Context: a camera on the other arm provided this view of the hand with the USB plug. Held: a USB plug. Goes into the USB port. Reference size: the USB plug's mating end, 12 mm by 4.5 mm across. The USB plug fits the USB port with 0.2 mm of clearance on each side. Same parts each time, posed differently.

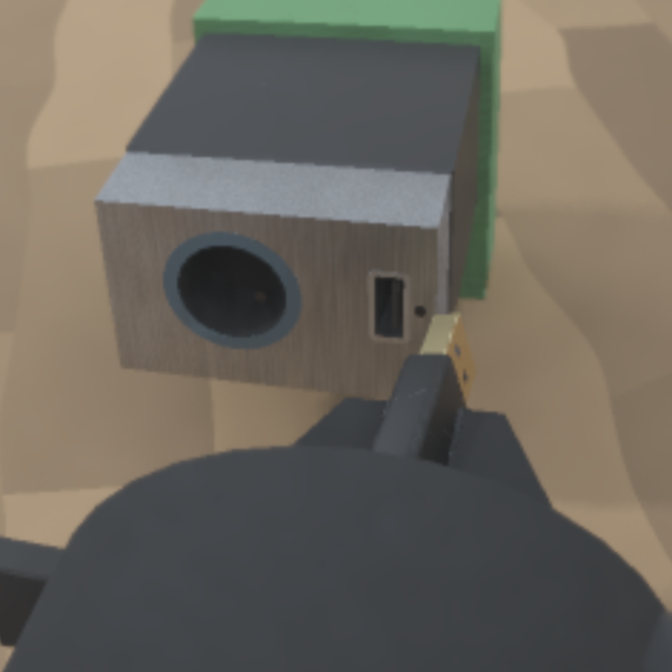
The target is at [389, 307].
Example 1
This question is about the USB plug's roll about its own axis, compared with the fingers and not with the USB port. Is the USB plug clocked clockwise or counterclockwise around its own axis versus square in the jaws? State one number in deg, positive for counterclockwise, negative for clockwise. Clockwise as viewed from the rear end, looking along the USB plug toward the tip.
16.2

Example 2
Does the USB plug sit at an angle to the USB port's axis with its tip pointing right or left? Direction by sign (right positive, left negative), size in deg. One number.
4.6

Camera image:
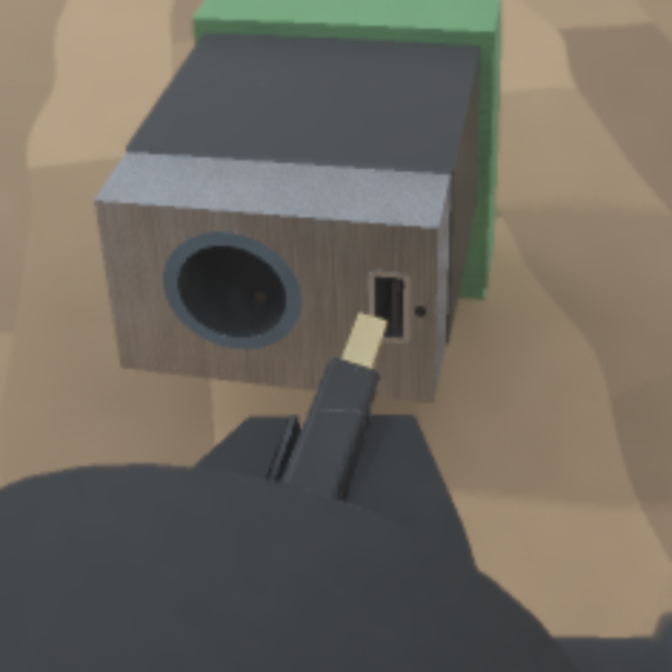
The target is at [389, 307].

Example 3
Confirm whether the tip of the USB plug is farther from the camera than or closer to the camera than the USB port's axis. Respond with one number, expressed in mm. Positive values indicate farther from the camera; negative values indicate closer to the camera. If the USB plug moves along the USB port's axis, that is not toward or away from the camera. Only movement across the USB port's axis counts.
-6

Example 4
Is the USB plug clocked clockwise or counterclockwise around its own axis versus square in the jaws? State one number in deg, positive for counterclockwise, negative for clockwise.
-21.2

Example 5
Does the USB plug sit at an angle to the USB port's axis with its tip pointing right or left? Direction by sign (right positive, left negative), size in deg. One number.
2.2

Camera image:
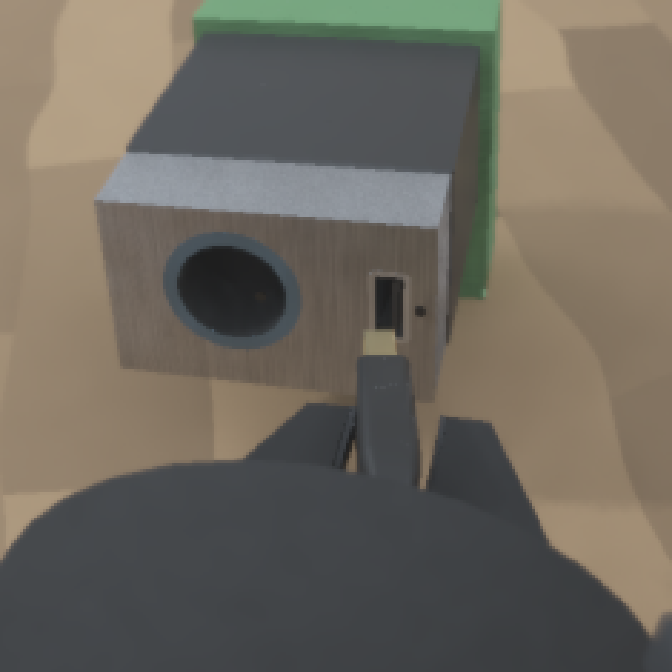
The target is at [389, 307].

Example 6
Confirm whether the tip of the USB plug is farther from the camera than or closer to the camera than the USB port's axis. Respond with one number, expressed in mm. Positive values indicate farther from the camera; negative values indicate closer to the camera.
-2

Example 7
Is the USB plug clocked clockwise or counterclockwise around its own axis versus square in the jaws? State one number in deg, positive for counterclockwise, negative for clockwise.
1.4

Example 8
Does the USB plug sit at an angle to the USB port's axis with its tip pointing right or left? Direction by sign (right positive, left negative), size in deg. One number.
-8.7

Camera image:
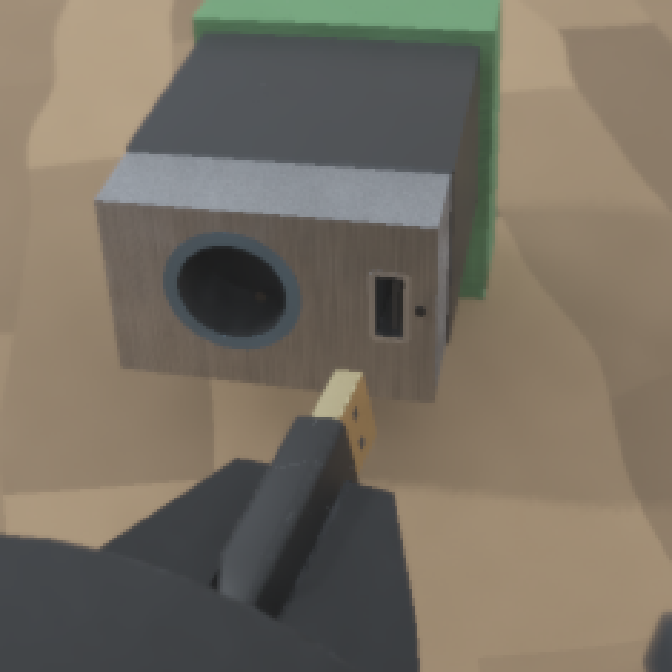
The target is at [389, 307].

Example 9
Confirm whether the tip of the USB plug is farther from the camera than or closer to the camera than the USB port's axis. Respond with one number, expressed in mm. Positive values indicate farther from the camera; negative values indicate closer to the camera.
-3

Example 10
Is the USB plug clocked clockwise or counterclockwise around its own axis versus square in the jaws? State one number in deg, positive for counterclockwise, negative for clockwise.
10.2

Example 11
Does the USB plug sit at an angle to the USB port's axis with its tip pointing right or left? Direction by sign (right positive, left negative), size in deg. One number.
7.0

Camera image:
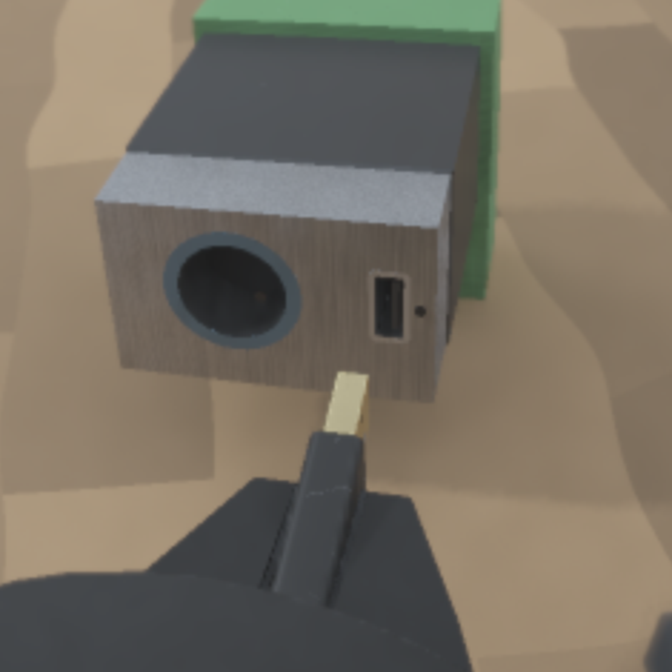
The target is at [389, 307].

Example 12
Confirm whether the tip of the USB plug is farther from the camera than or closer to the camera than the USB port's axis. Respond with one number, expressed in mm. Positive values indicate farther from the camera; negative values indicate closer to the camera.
-3

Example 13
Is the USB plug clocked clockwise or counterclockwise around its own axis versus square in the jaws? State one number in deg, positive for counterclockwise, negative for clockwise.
-1.4

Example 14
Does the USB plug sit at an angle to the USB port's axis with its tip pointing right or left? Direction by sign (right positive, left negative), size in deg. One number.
-2.9

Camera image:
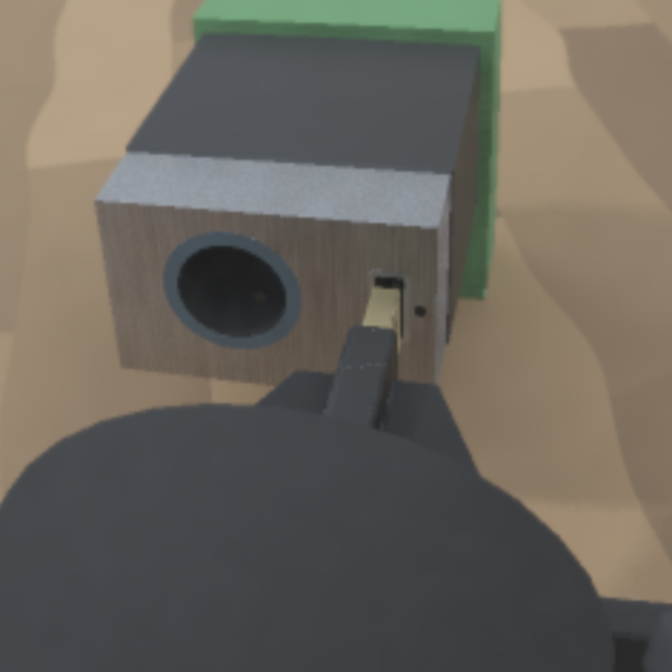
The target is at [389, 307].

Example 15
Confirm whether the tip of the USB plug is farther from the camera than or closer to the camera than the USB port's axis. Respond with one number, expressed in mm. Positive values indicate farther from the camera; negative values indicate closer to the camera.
0

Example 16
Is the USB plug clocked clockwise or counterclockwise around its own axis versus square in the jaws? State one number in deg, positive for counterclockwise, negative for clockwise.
0.0

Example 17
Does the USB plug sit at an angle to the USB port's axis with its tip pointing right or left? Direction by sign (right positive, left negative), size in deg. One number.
0.0

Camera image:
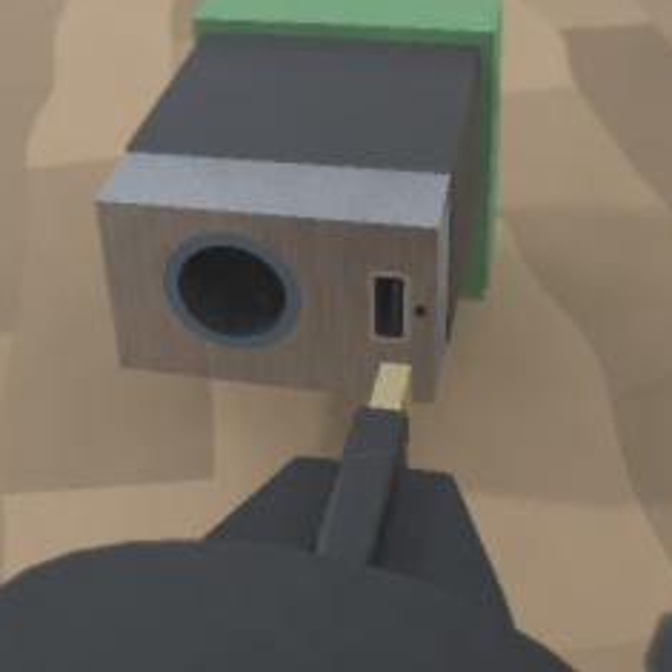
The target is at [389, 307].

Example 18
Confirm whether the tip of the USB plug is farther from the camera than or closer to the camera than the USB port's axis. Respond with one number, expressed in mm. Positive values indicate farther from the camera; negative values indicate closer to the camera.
-2

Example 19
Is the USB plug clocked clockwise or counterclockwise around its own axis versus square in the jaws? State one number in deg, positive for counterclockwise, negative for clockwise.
0.0

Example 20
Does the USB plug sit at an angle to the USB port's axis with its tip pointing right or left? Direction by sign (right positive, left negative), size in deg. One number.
0.4

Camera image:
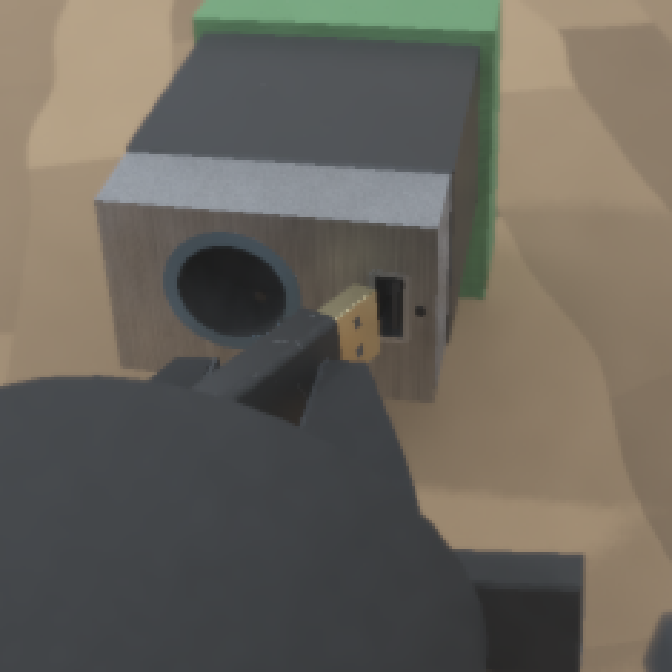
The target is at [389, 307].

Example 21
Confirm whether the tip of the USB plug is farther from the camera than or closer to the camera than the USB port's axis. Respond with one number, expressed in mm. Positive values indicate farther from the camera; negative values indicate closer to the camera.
1

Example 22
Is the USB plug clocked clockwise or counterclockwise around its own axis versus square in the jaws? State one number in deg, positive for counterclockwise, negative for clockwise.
-1.4

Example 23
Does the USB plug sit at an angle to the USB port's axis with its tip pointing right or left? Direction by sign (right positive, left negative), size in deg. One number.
25.2
